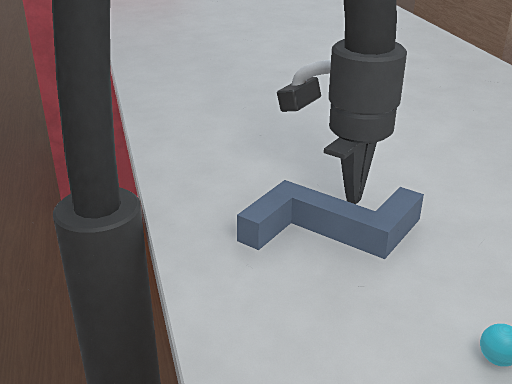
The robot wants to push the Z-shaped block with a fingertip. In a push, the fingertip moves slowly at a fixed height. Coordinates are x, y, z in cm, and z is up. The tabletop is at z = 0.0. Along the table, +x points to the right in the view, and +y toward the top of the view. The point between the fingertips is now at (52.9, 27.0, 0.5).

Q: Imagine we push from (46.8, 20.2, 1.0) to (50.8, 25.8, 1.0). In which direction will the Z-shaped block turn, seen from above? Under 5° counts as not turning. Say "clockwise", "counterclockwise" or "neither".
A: clockwise
